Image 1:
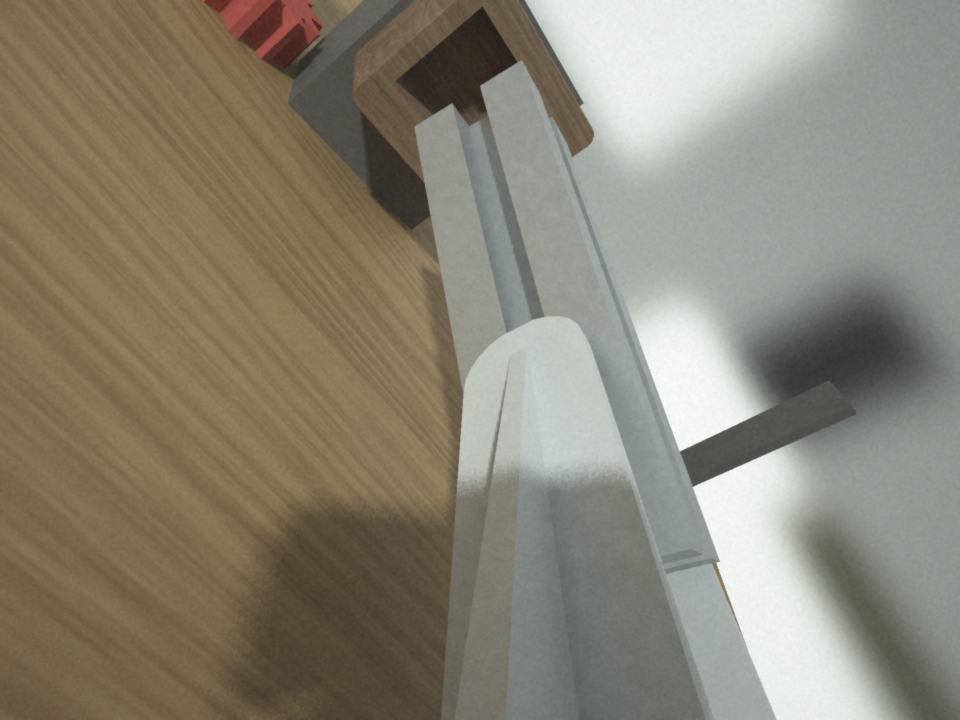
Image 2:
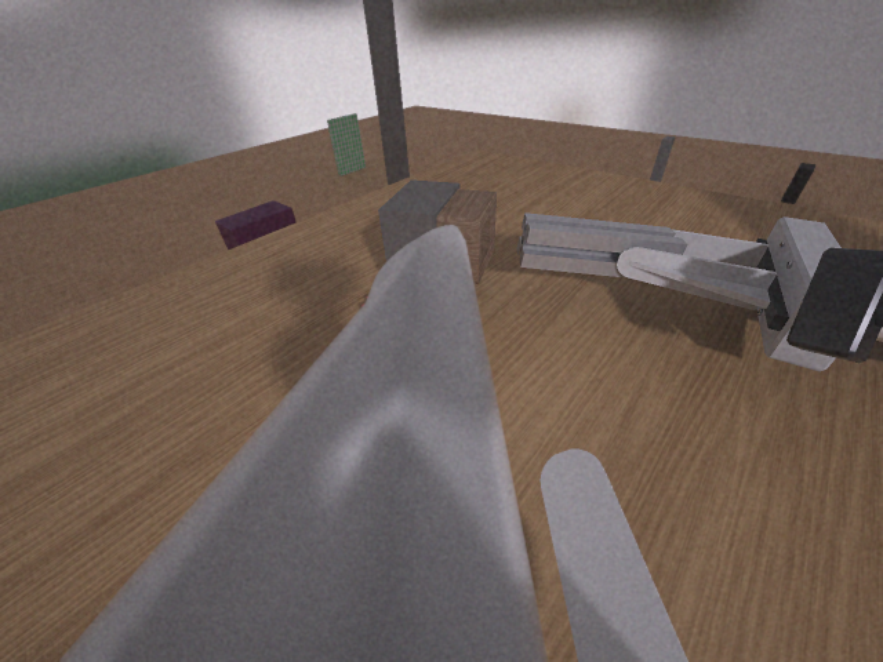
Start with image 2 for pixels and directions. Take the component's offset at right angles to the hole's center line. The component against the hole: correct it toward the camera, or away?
toward the camera
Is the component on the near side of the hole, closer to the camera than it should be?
No
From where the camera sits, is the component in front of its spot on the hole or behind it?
behind
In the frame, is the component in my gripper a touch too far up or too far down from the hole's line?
up
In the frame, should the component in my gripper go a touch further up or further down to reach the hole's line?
down
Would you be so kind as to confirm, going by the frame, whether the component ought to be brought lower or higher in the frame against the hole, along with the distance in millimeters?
Lower, 2.6 mm
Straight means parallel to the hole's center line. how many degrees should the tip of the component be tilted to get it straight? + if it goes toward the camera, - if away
-17°
